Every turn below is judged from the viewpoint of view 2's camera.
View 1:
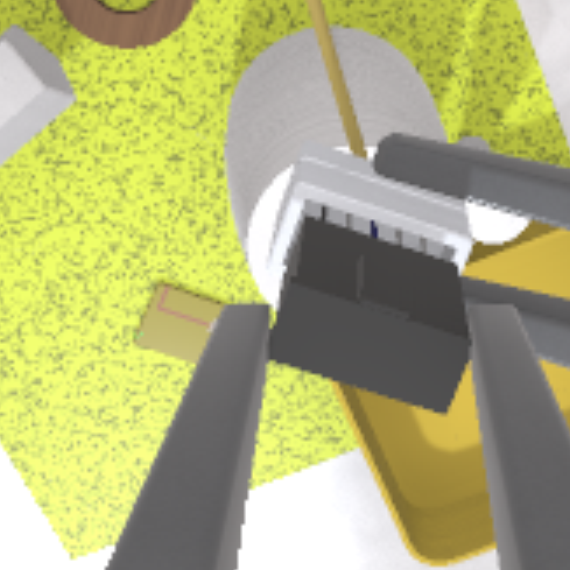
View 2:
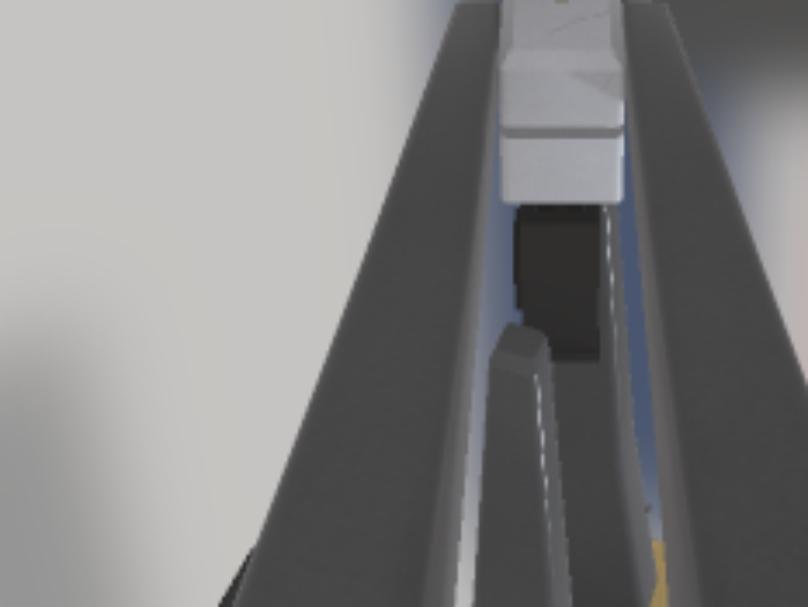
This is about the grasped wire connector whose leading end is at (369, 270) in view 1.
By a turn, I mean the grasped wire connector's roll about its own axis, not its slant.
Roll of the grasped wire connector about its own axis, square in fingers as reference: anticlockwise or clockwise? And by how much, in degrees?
19.0° anticlockwise

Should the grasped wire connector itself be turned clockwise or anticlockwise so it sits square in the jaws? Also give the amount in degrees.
19.0° clockwise
